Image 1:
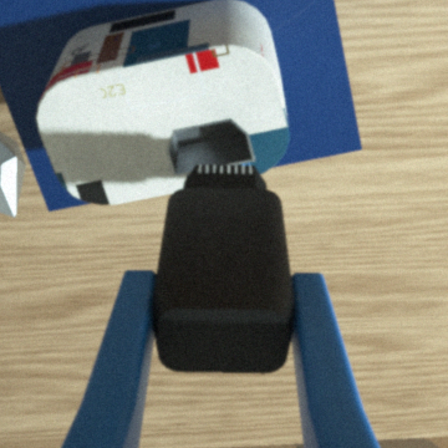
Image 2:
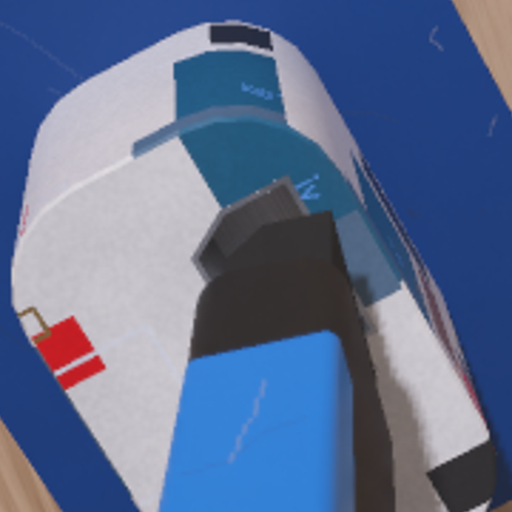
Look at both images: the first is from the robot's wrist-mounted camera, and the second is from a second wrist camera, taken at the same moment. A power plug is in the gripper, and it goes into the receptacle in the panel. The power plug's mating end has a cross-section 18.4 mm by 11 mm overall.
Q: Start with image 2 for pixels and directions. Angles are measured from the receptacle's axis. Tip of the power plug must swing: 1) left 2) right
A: 1
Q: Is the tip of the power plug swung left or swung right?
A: It's swung right.
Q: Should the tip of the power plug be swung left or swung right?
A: It should be swung left.
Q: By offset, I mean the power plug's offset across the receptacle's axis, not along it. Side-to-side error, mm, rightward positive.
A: 1.6 mm
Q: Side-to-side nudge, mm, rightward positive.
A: -1.6 mm
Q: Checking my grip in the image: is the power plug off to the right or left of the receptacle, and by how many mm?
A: Right, 1.6 mm
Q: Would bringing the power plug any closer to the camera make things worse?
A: Yes
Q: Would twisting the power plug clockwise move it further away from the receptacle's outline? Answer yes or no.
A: Yes
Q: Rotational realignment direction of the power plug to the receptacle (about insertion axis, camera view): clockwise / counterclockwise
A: counterclockwise
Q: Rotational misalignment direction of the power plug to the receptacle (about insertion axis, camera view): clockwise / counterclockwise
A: clockwise
